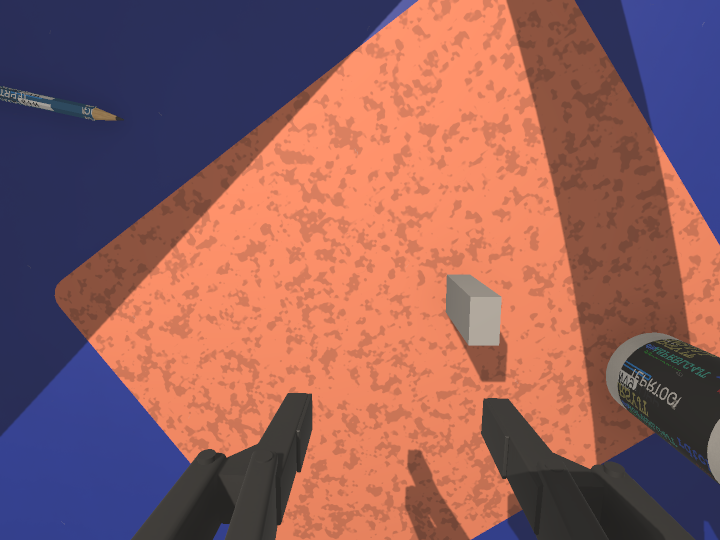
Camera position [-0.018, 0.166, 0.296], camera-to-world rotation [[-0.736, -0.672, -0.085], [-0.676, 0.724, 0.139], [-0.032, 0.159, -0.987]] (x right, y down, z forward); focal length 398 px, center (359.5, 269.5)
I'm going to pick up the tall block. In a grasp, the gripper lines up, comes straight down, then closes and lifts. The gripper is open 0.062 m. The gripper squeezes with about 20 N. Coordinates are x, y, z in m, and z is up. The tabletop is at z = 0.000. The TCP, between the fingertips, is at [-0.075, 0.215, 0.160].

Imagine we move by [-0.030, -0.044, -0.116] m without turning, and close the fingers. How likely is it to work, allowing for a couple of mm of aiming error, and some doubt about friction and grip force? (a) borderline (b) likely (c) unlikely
b

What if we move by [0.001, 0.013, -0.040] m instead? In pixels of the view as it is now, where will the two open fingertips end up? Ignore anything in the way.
[304, 384] and [437, 388]

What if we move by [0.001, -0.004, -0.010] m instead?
[320, 390] and [479, 395]

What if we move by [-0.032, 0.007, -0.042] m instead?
[364, 419] and [494, 423]

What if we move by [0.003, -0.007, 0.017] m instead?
[310, 418] and [504, 423]
